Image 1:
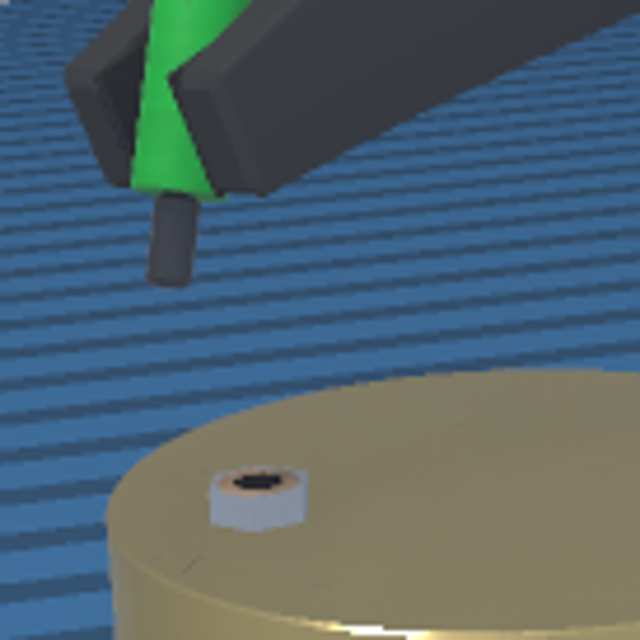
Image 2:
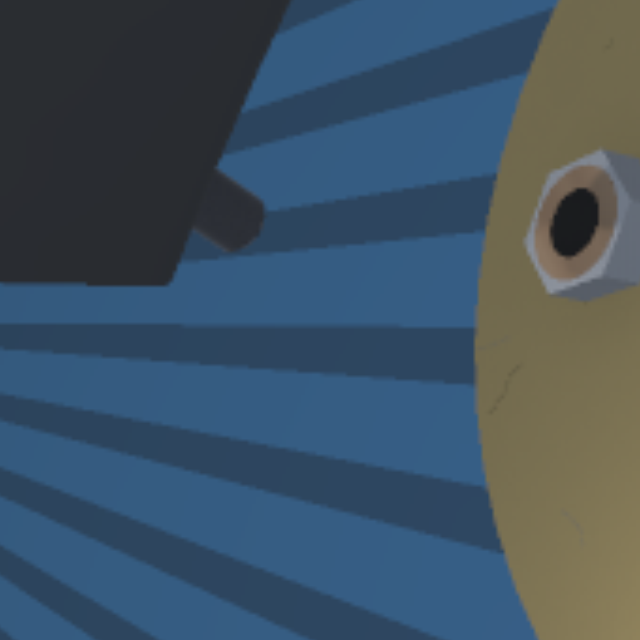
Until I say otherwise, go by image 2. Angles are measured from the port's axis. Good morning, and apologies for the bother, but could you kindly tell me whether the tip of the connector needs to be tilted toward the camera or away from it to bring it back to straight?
Toward
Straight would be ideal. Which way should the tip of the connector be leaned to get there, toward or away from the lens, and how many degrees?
Toward the lens, 11.0°
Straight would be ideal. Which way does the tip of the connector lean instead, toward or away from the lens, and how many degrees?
Away from the lens, 11.0°
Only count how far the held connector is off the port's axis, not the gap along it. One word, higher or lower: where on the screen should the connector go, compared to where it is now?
higher
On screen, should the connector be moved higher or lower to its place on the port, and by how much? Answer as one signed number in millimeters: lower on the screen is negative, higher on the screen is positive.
+6 mm
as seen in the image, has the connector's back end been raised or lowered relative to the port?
it's been raised.
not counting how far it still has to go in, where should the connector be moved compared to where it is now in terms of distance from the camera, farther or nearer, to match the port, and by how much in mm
nearer, 9 mm
